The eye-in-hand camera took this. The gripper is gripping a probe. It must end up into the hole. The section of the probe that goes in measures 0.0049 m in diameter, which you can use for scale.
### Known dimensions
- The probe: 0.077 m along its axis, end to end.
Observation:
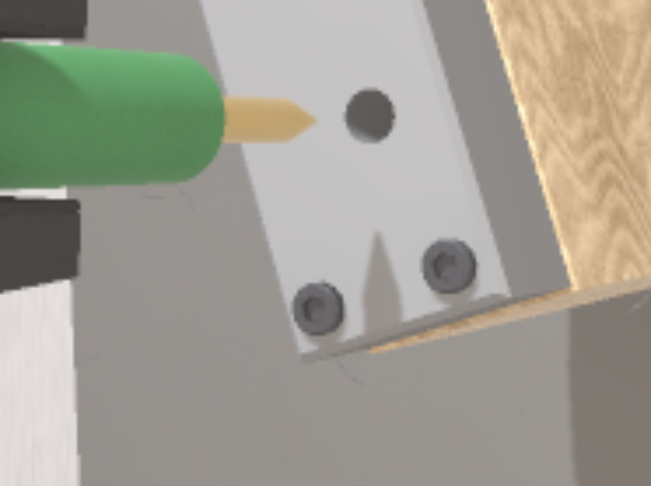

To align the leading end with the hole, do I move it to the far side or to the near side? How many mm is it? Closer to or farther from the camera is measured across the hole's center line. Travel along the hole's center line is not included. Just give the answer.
Near side, 0.3 mm
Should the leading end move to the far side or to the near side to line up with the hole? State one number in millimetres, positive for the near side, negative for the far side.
0.3
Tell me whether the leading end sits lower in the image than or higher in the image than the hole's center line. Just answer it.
Lower
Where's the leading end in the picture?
[314, 121]
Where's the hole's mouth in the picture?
[369, 116]
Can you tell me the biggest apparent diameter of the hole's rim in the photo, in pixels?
55 px
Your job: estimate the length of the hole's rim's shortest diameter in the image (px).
49 px
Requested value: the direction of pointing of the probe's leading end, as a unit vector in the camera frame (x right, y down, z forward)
[0.46, -0.01, 0.89]
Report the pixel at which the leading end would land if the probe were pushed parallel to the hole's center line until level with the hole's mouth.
[367, 122]
